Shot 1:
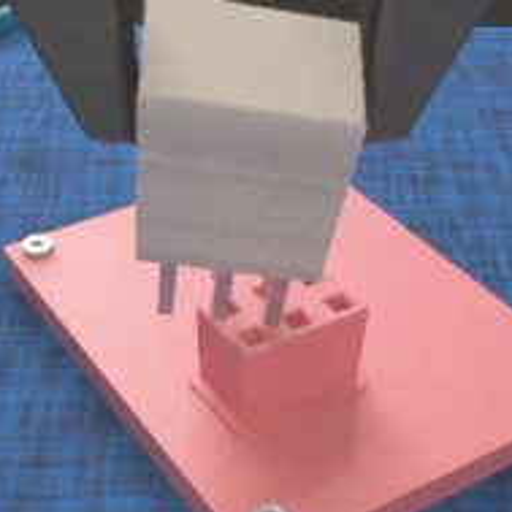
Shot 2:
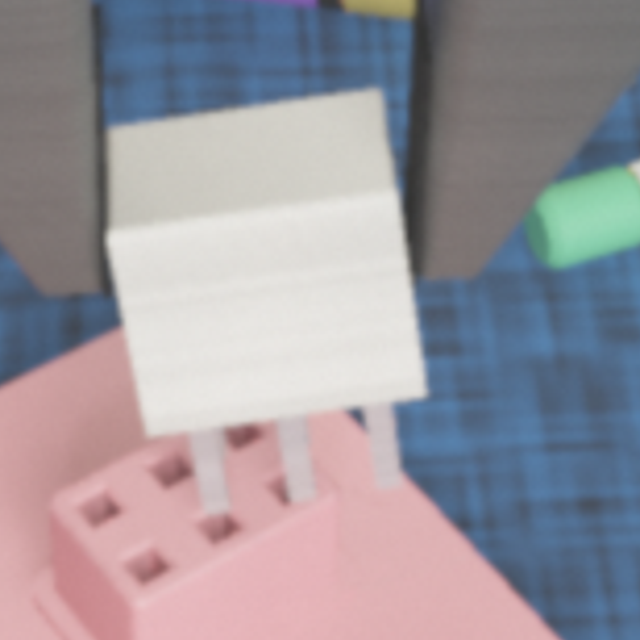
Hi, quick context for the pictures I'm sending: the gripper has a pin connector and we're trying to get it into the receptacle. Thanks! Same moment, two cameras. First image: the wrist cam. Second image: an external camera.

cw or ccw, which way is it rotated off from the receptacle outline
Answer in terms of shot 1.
cw

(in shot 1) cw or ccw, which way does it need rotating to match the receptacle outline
ccw

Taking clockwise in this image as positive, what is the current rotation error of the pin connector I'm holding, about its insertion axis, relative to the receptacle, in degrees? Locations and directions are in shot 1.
+32°

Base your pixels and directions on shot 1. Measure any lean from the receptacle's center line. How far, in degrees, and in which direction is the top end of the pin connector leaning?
8° to the right

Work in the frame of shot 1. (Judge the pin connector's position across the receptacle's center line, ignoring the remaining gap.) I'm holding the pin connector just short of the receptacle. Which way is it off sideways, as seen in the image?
Left.

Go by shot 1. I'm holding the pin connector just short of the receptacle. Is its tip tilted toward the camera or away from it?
Away from the camera.

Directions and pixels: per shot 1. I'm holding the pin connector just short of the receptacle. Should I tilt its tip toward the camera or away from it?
Toward the camera.

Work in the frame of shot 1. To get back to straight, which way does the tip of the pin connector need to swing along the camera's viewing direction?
Toward the camera

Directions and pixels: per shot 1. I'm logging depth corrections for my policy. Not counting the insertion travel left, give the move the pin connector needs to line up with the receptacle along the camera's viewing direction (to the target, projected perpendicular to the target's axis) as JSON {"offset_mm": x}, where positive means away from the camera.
{"offset_mm": 1}

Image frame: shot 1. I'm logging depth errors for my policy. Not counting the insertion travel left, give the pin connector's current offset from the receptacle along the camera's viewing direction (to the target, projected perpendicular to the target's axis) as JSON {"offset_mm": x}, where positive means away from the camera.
{"offset_mm": -1}

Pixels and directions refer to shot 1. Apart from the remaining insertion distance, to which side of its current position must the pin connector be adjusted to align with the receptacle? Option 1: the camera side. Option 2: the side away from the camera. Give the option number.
2
